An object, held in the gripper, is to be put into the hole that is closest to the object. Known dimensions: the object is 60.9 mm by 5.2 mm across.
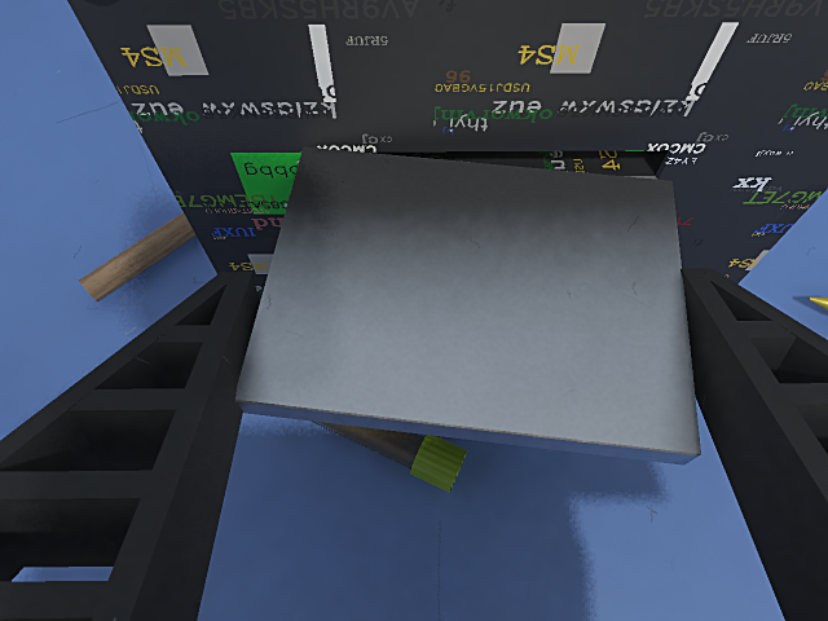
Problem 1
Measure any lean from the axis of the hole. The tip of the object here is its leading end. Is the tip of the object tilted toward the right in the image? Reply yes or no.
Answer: yes
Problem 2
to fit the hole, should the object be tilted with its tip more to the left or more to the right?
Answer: left
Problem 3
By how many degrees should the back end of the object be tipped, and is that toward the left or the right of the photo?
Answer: 7°, toward the right.
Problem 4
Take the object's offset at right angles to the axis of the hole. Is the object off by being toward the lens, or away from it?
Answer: Toward the lens, 3 mm.
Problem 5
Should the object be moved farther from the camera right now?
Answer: Yes
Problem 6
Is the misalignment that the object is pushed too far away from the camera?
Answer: No
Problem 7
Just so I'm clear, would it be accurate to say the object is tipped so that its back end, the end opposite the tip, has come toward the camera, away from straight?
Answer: Yes
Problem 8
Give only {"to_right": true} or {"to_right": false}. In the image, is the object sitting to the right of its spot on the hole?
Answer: {"to_right": false}
